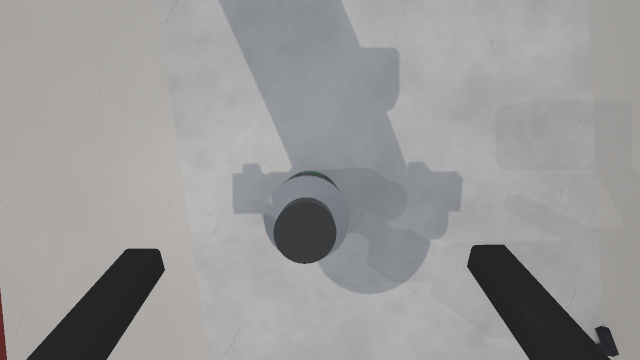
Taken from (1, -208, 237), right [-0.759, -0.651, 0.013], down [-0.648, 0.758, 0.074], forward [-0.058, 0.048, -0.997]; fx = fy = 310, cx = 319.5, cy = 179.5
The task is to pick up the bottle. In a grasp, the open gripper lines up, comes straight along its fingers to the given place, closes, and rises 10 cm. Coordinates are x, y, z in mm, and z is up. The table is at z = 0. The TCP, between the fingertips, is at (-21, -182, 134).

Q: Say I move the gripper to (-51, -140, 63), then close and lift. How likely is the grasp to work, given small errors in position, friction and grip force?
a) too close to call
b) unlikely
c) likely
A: b
